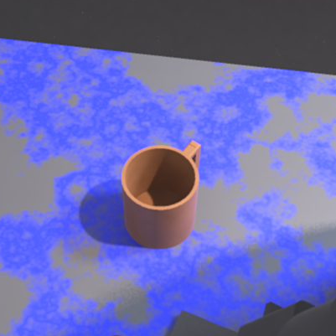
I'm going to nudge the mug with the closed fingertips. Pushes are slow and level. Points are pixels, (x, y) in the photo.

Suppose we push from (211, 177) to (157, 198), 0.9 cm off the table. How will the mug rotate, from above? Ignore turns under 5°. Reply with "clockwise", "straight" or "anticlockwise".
anticlockwise
